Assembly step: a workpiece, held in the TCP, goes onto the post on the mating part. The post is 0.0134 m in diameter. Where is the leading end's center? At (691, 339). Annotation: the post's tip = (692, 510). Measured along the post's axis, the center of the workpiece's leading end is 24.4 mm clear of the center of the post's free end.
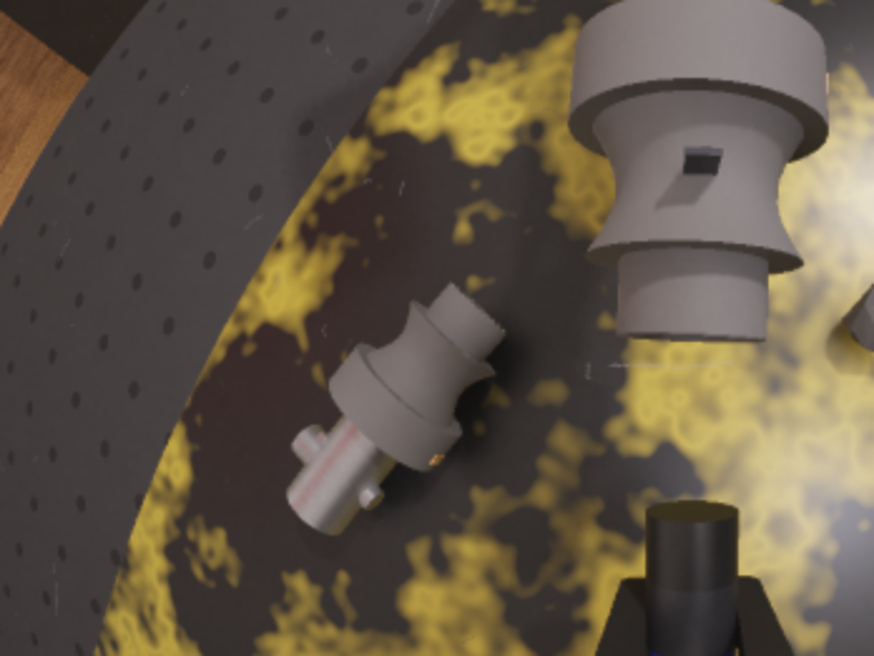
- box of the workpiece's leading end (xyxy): [616, 334, 766, 343]
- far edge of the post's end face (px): (692, 500)
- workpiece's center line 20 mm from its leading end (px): (696, 194)
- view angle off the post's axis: 76 degrees
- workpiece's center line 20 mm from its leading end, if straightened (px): (690, 193)
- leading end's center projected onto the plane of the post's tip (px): (691, 517)
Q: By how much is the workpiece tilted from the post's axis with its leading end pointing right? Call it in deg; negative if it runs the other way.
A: -2
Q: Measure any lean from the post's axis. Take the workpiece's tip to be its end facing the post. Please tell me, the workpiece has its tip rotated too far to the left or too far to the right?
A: Too far to the left.
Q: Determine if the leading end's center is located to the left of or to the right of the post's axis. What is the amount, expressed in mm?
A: 0 mm
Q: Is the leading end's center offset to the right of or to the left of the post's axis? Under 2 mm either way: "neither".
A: neither
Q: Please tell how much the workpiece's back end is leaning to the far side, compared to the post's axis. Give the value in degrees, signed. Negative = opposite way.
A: 1
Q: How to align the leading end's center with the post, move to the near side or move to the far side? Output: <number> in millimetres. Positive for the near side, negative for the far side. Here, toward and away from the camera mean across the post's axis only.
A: -4
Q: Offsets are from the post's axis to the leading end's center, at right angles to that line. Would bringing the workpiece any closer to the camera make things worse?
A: Yes
